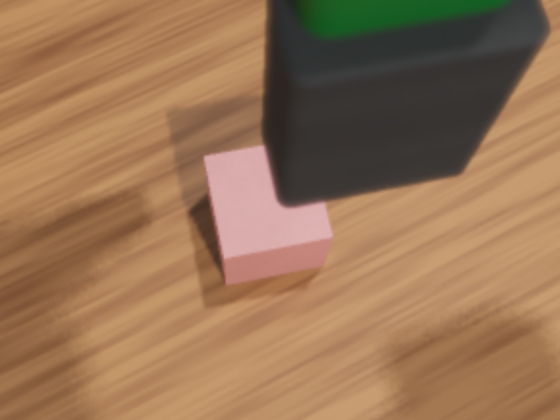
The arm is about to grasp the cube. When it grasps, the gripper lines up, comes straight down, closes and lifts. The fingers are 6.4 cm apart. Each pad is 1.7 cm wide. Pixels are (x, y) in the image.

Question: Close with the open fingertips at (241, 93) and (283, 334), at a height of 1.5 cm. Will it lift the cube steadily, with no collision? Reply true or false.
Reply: true
